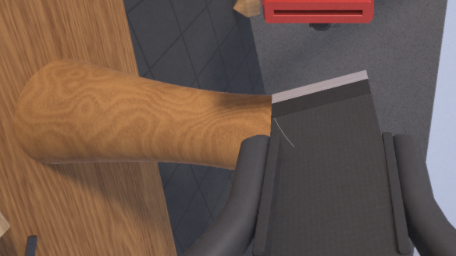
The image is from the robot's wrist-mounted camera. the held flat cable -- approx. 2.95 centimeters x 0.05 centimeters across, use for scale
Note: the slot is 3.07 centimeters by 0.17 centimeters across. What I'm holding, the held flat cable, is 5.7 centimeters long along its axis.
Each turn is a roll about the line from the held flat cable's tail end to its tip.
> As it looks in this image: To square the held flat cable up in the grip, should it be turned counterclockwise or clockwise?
Clockwise
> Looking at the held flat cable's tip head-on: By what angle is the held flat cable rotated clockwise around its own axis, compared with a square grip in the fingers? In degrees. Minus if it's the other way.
15
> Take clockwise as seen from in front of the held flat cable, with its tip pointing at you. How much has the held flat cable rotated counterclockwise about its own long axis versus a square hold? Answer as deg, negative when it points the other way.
-15
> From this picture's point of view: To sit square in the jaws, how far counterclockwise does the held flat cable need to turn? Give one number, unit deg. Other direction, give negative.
-15
